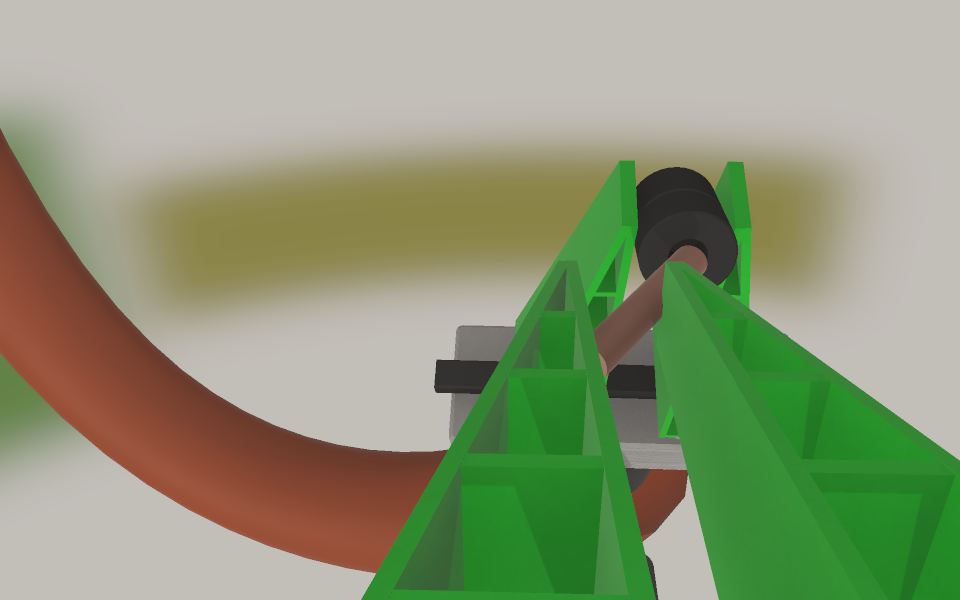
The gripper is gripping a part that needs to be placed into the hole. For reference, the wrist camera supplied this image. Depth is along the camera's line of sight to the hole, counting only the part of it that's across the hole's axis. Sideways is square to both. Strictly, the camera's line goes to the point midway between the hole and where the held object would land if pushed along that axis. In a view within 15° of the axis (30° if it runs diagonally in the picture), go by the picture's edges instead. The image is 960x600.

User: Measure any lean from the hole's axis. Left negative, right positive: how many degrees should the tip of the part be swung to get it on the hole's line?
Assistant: -30°
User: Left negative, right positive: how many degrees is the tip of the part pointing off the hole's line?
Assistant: 30°
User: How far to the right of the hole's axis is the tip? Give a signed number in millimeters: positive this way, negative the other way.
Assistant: 0.2
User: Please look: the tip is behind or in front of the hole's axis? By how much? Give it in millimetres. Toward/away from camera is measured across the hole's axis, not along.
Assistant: in front, 0.5 mm
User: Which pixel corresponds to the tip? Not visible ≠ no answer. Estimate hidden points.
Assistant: (690, 261)
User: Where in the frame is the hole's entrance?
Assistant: (688, 256)
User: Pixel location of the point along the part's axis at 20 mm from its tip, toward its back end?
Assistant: (644, 307)
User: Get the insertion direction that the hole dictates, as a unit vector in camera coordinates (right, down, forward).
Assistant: [0.06, -0.53, 0.84]
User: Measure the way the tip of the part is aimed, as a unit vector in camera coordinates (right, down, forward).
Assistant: [0.59, -0.45, 0.67]
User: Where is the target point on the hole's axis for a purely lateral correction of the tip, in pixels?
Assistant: (690, 263)
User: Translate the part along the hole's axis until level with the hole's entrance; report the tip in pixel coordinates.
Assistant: (688, 254)
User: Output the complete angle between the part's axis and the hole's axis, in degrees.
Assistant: 32 degrees
